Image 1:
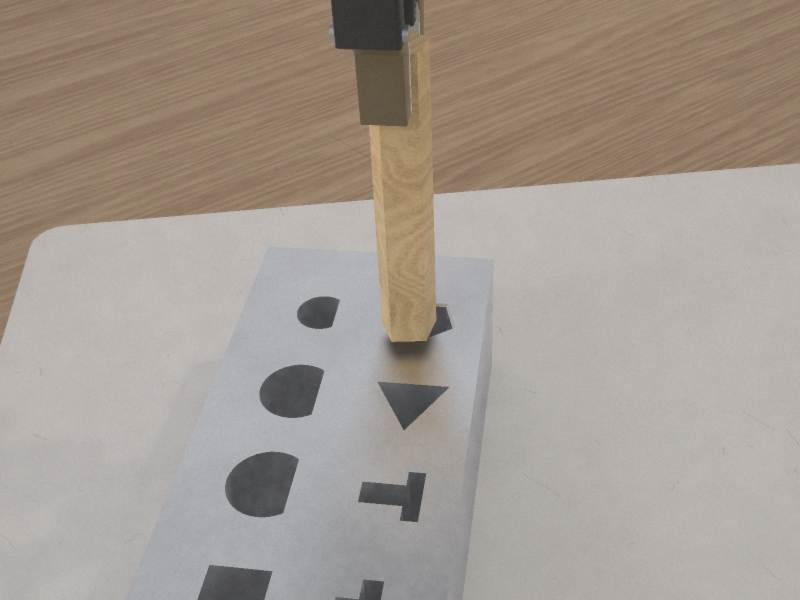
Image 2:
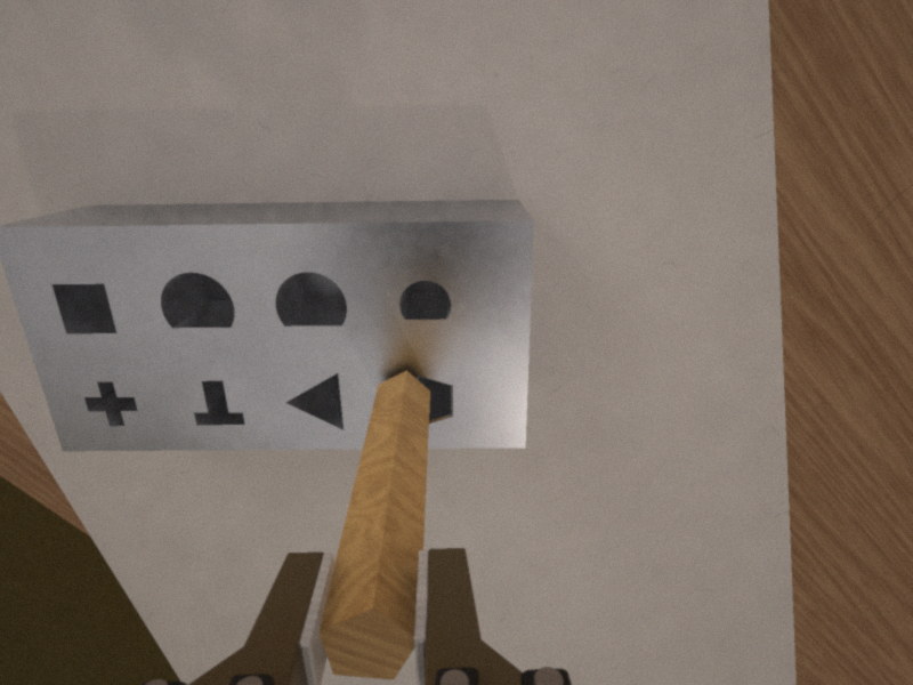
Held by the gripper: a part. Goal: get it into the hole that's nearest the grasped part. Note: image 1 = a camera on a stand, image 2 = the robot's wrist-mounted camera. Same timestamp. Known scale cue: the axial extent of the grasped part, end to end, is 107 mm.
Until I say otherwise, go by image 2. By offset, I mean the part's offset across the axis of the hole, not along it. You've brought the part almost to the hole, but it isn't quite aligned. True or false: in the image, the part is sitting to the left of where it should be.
True
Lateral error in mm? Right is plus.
-9.9 mm
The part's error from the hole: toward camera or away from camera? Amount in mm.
Toward camera, 3.1 mm.
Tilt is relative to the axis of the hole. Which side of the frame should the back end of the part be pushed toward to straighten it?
Left
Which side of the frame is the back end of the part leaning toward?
Right
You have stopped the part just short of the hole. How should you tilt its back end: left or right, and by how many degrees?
Left, 2°
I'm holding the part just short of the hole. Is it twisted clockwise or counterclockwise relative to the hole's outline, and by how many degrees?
Clockwise, 28 degrees.
